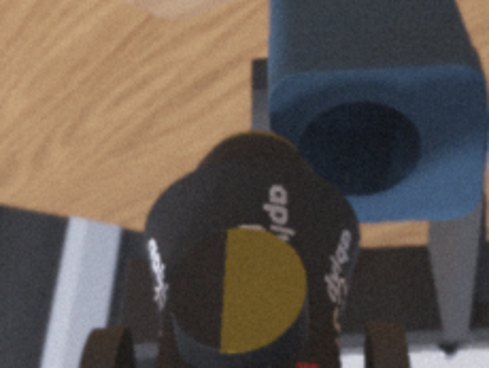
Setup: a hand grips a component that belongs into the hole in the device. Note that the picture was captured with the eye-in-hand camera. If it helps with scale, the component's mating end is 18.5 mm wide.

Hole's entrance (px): (359, 150)
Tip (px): (254, 166)
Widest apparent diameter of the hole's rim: 124 px
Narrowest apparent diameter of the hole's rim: 94 px
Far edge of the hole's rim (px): (360, 196)
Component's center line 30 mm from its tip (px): (249, 366)
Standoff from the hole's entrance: 2.3 mm
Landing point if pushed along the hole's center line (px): (254, 154)
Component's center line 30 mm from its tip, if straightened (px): (249, 366)
